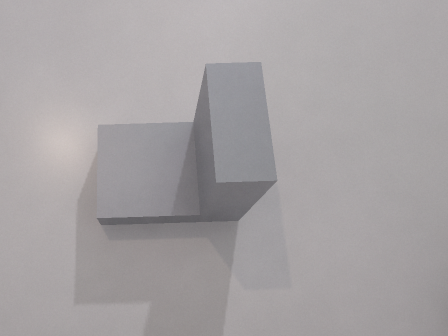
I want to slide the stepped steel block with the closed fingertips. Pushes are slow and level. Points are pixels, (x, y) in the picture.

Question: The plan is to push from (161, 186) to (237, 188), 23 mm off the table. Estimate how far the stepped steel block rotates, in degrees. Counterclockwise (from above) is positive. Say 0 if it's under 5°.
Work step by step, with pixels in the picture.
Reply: In the picture, it goes mostly right.
The center of mass is at (194, 160).
The push's line passes below the center of mass.
Pushing right, below the center of mass, turns it counterclockwise.
Answer: 34
